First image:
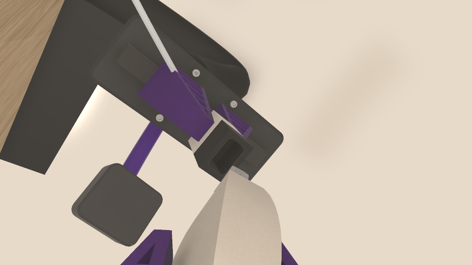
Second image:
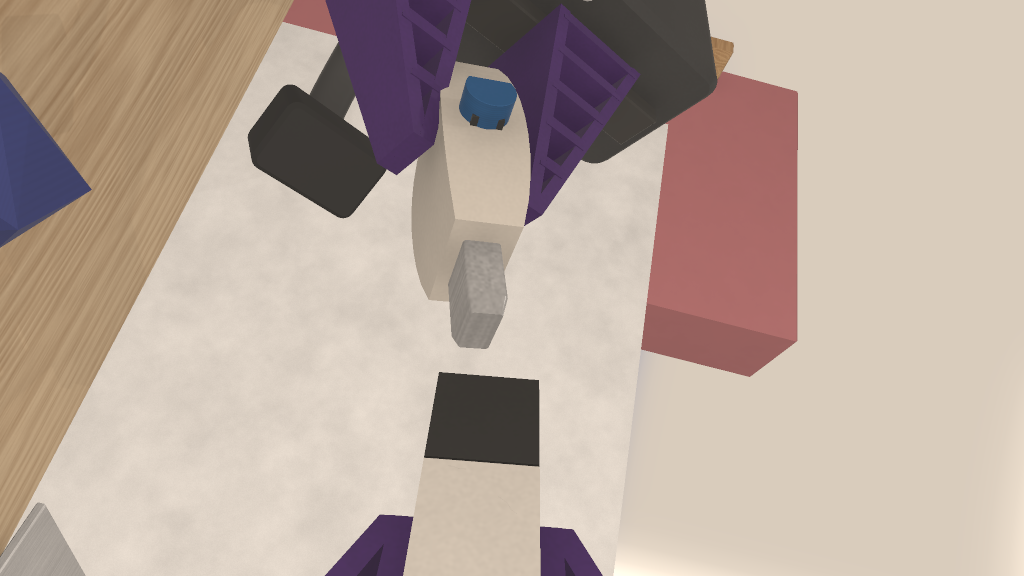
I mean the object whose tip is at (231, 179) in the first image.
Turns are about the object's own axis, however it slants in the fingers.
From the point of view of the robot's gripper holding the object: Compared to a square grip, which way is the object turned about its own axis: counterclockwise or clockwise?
clockwise
